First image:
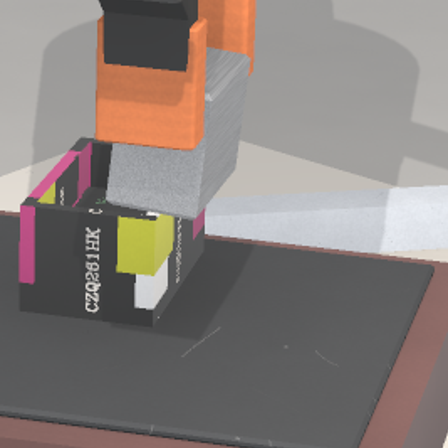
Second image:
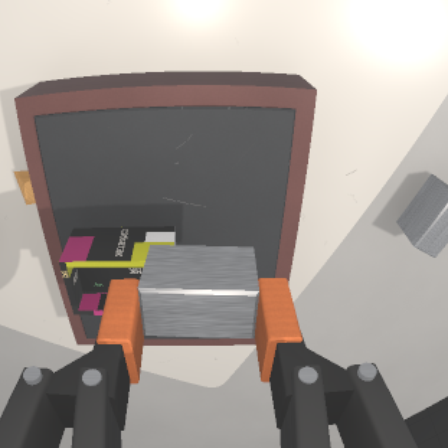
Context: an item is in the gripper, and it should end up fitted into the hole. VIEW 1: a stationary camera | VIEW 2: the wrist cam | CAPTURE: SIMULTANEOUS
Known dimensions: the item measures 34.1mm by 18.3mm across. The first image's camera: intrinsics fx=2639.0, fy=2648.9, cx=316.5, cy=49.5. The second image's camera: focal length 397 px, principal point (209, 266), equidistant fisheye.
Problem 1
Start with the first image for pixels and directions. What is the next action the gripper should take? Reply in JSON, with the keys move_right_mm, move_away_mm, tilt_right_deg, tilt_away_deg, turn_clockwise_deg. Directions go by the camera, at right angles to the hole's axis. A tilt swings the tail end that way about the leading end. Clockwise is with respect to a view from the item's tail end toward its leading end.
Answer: {"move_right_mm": -11.5, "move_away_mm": 37.4, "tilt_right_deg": -6, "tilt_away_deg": -2, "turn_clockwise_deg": 0}
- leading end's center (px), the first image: (171, 188)
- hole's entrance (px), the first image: (116, 177)
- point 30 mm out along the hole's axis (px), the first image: (119, 44)
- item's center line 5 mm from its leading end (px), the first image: (174, 165)
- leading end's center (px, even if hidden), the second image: (201, 267)
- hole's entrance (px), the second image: (118, 290)
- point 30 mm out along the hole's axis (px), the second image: (107, 347)
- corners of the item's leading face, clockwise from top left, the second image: (153, 246), (250, 248), (247, 287), (156, 285)
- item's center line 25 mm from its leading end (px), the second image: (198, 315)
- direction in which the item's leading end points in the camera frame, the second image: [0.03, -0.55, 0.83]
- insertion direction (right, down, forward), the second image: [-0.03, -0.62, 0.78]
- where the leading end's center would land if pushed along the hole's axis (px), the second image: (201, 247)
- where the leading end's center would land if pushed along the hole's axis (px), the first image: (170, 242)
